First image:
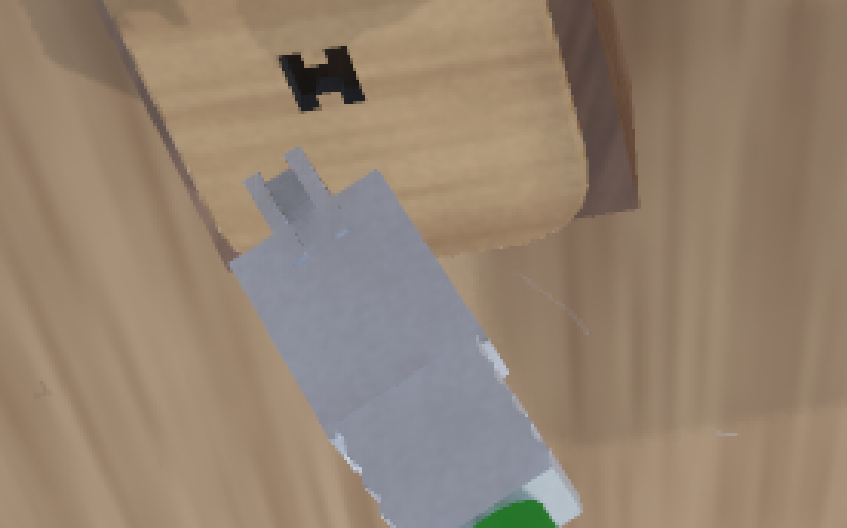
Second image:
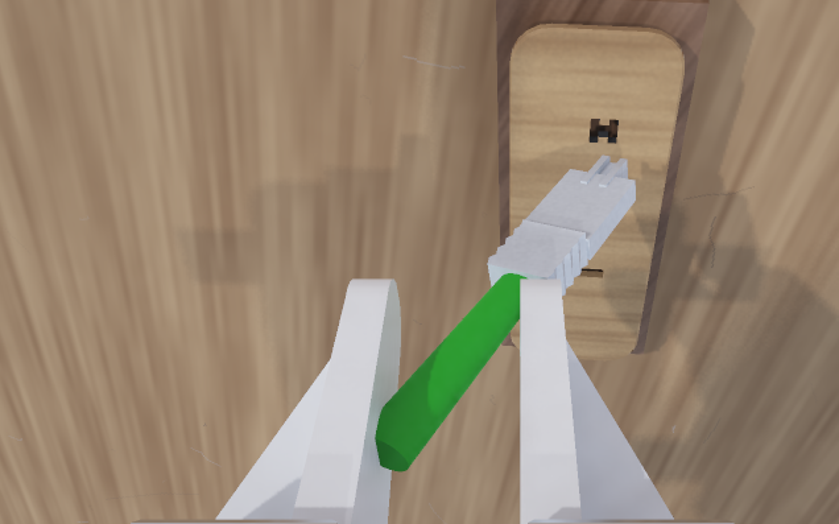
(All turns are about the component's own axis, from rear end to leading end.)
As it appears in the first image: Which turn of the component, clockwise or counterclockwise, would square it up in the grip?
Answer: clockwise
